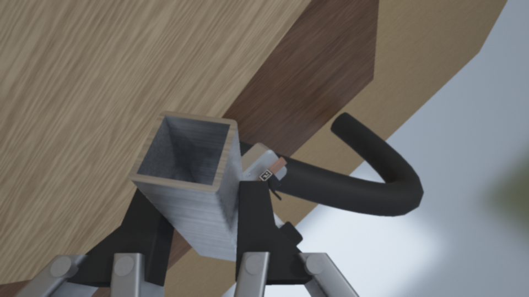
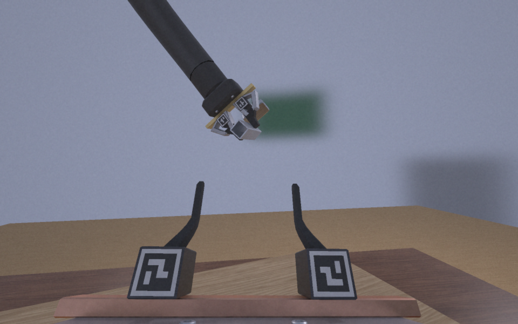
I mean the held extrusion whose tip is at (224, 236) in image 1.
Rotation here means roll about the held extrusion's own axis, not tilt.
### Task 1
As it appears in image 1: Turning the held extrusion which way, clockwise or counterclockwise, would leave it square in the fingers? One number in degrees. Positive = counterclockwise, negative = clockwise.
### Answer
10

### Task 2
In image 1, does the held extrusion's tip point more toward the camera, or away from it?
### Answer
Away
